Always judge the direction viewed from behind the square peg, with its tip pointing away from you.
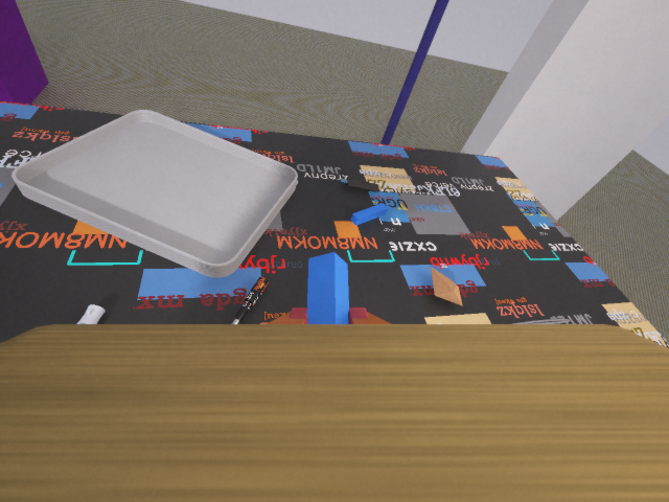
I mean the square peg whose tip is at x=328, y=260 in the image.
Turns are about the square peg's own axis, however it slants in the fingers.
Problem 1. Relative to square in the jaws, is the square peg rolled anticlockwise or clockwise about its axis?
Anticlockwise

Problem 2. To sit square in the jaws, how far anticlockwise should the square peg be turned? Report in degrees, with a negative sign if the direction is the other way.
-28
